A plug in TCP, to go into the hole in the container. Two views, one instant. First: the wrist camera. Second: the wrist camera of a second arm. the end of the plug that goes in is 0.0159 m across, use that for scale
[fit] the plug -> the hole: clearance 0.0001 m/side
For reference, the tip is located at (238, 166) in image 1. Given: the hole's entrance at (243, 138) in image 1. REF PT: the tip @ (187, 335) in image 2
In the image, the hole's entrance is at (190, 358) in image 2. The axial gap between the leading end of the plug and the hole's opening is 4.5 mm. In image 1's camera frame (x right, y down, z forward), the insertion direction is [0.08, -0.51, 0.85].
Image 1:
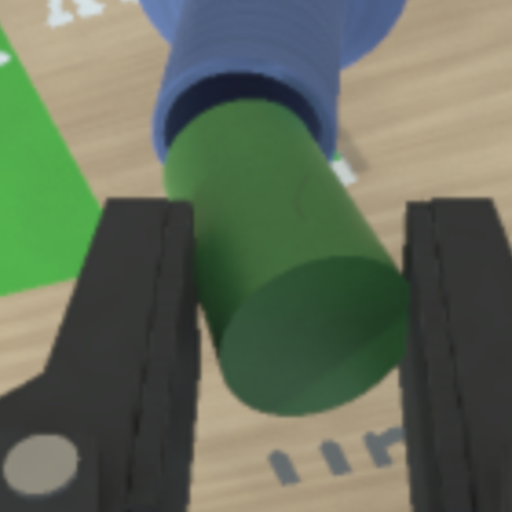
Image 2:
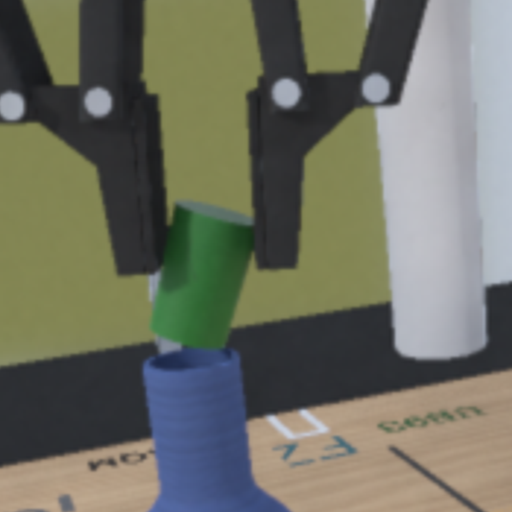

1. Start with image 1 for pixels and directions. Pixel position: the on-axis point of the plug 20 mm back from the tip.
(302, 301)
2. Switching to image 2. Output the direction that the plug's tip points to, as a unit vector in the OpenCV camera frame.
[-0.26, 0.93, 0.27]
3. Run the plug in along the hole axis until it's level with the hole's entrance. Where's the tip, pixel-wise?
(190, 358)
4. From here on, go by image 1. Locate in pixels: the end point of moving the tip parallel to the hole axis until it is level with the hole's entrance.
(242, 138)
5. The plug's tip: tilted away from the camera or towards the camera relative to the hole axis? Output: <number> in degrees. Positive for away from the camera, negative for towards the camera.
4
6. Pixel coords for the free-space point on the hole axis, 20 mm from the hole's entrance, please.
(222, 274)
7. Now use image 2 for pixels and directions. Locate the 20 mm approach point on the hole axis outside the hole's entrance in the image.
(177, 256)
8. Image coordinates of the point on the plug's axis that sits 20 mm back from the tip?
(212, 236)
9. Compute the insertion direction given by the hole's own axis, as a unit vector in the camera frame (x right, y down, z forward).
[0.10, 0.96, 0.27]
